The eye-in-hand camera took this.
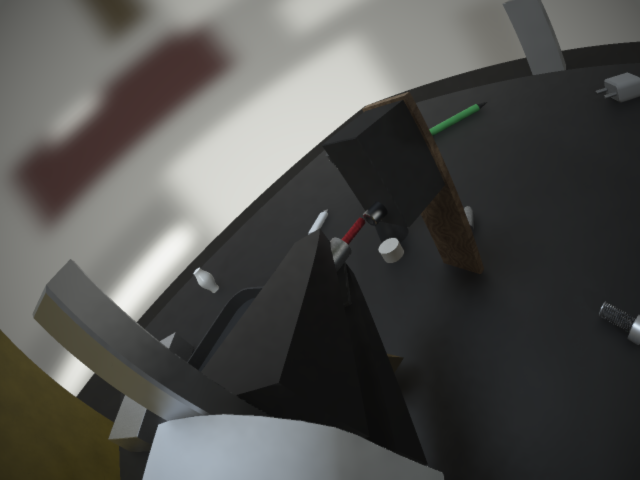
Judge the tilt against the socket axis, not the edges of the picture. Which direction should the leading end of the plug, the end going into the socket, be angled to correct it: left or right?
right
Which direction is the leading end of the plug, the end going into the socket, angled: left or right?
left
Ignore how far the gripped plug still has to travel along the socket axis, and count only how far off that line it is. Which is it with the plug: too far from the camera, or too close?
Too far from the camera, 5 mm.
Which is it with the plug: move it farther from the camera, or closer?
Move it closer to the camera, 5 mm.
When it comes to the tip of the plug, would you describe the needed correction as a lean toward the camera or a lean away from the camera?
Toward
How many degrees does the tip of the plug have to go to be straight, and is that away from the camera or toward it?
11°, toward the camera
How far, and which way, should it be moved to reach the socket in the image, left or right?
2 mm right
